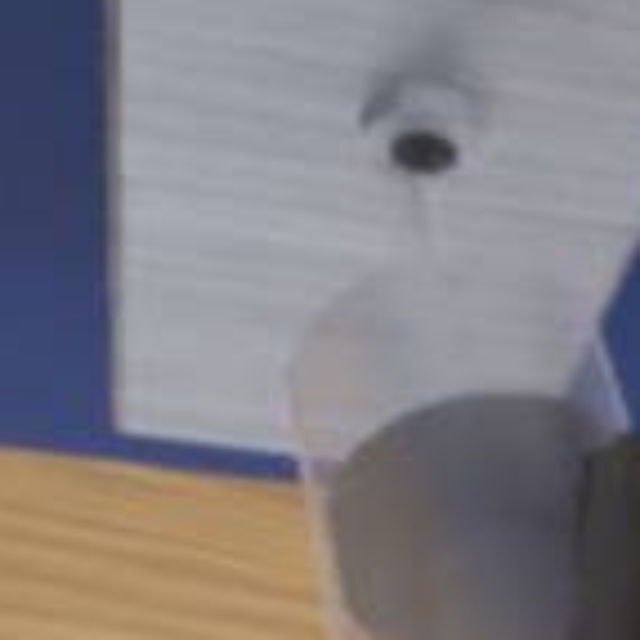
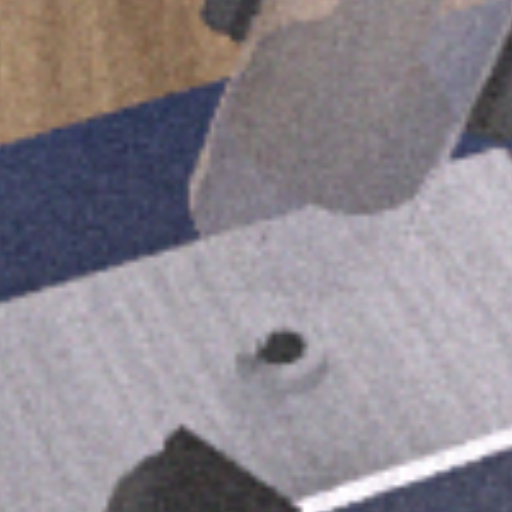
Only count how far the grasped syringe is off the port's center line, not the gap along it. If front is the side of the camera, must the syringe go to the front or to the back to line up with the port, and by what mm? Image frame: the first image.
To the front, 3.2 mm.

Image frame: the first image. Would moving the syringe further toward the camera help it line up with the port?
Yes

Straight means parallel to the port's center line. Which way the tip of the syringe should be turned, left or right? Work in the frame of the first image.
It should be turned to the right.

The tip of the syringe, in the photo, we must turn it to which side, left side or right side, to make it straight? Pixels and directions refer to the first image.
right

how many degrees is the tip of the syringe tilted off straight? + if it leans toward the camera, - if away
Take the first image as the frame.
-16°

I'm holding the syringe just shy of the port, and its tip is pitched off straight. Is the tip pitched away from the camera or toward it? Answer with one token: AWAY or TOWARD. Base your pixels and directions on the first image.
AWAY

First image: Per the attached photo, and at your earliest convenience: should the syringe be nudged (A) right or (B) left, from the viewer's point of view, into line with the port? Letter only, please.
A

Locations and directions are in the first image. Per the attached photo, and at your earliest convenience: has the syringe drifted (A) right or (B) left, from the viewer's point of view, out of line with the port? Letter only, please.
B

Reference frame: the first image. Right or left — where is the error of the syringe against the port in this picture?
Left
